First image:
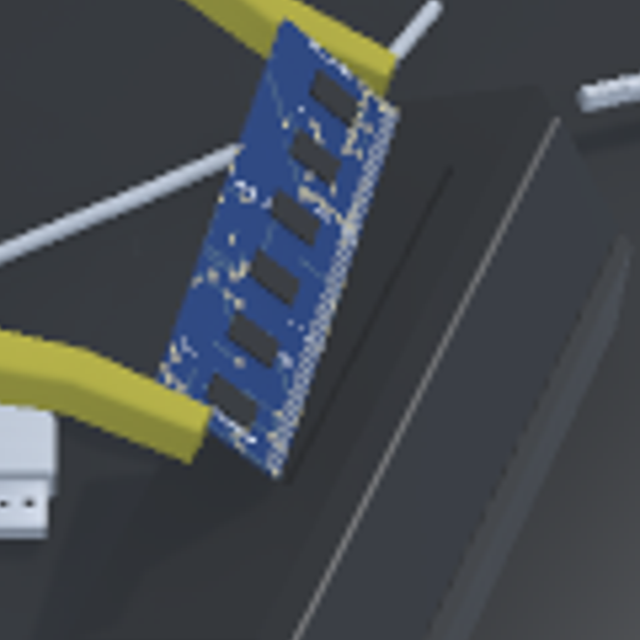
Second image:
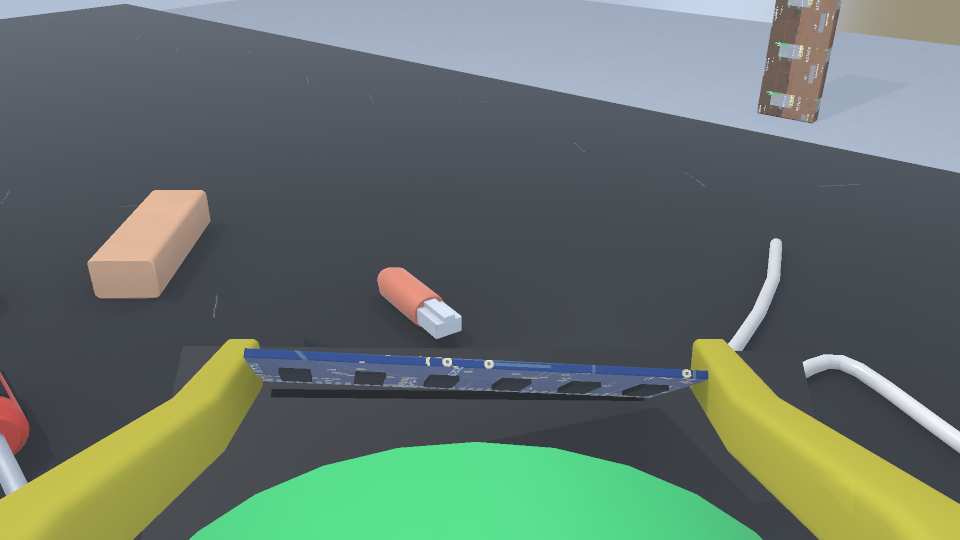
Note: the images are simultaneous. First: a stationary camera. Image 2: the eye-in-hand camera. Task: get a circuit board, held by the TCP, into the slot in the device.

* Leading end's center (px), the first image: [338, 292]
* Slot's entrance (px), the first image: [370, 322]
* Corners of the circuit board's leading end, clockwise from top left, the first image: [391, 123], [397, 121], [282, 468], [277, 470]
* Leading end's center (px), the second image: [462, 386]
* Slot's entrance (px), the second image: [457, 394]
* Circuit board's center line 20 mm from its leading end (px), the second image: [477, 373]
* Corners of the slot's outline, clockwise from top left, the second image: [278, 388], [637, 392], [638, 401], [277, 397]
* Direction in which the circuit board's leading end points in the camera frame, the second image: [-0.17, 0.26, 0.95]
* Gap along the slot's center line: 9.6 mm
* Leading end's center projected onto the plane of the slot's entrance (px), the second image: [462, 402]
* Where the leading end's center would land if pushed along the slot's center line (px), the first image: [360, 327]

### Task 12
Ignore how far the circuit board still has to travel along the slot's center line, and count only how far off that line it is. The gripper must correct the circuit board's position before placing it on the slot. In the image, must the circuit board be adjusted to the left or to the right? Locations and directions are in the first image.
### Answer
To the right

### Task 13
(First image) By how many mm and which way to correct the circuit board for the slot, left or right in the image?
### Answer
2.2 mm right

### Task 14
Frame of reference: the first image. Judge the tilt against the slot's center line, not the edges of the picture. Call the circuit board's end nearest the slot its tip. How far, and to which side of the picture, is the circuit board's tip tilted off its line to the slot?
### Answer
17.4° to the right

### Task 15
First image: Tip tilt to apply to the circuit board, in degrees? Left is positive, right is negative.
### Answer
+17.4°

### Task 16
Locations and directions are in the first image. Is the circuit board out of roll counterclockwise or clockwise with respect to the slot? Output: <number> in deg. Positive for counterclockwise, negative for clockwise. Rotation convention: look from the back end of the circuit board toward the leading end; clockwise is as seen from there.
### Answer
0.6
